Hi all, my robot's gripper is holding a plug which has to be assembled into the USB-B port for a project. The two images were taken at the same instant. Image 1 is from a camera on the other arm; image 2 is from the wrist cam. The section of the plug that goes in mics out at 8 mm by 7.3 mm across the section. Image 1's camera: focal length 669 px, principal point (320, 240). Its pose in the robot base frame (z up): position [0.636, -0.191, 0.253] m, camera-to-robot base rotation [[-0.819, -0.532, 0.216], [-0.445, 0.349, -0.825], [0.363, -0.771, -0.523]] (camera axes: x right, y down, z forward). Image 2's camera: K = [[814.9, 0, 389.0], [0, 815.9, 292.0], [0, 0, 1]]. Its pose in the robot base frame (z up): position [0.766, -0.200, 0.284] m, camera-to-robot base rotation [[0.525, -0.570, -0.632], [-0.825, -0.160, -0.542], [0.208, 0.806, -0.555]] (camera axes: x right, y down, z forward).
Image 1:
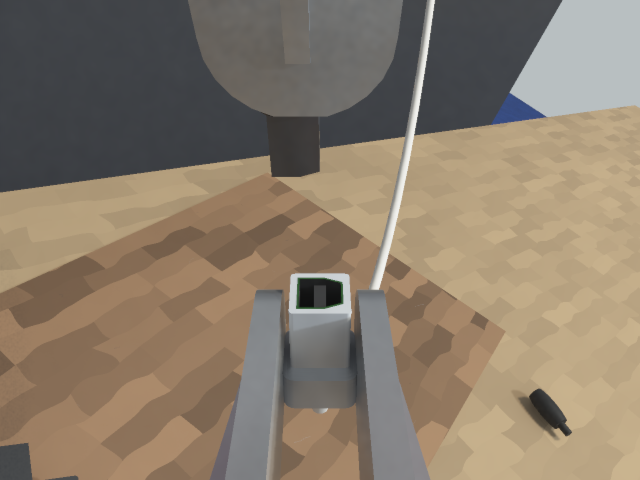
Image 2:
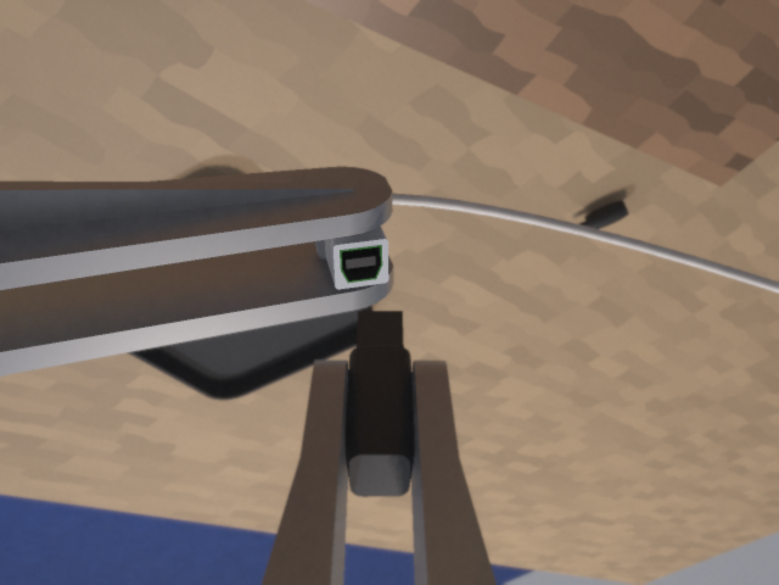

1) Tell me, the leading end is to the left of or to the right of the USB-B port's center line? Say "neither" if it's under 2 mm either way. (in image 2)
neither
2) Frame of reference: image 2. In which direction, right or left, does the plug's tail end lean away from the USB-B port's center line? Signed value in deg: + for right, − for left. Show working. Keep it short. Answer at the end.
Leading end at (380, 326)
30 mm back along its center line: (379, 441)
If it were straight, that would be at (423, 439)
The difference has a component of 41.1 px left
At about 6.61 px/mm, that's 41.1 / 6.61 = 6.2 mm
Its tail end leans asin(6.2 / 30) = 12° that way, so its leading end points right
Final answer: -12
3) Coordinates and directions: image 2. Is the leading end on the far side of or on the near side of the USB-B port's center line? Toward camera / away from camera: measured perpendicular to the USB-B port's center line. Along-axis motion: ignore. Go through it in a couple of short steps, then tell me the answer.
Image 2: leading end at (380, 326), USB-B port at (361, 264)
Image 1: leading end at (296, 161), USB-B port at (320, 292)
Let g be the gap along the axis, d the offset away from image 2's camera, and s the offset to the right in image 2
s ≈ -0.9 mm
In image 2 it looks 11.8 mm out along the axis: 0.55 g + 0.84 d = 11.8
In image 1 it looks 20.5 mm out along the axis: 0.79 g + 0.17 d + 0.59 s = 20.5
Solving: g = 27.5 mm, d = -3.9 mm
Final answer: near side
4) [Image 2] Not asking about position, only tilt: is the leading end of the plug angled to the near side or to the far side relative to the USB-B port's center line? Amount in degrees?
4° to the far side
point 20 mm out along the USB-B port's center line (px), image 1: (320, 197)
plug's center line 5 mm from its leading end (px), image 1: (295, 135)
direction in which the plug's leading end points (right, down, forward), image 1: [0.02, 0.69, 0.72]
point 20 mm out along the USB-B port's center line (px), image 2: (382, 317)
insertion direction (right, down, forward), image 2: [-0.23, -0.54, 0.81]
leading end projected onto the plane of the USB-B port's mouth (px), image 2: (351, 250)
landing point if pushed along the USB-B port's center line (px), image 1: (299, 299)
